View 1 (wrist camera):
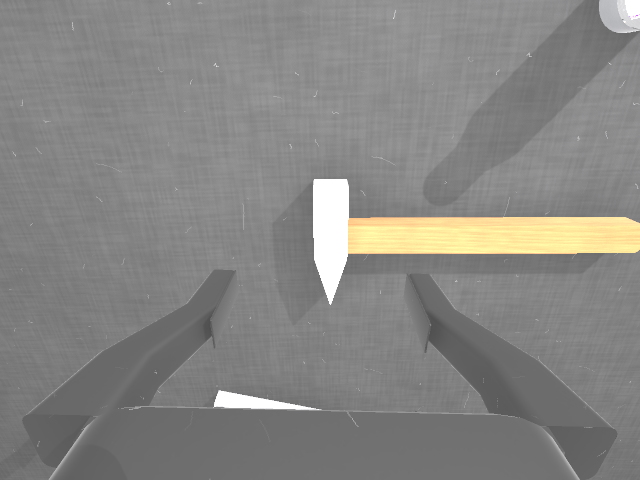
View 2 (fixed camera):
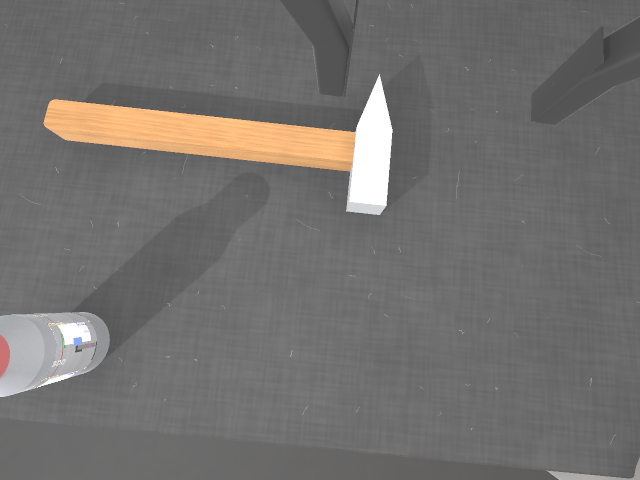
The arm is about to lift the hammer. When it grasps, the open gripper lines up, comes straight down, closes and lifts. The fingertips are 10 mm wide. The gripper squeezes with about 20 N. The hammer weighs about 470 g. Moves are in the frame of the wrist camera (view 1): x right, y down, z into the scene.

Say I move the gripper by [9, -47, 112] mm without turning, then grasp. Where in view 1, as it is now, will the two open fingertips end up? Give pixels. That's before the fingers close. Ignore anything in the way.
[288, 196] and [377, 198]

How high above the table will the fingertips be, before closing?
30 mm

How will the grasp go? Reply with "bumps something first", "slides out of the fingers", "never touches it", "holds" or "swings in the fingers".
never touches it
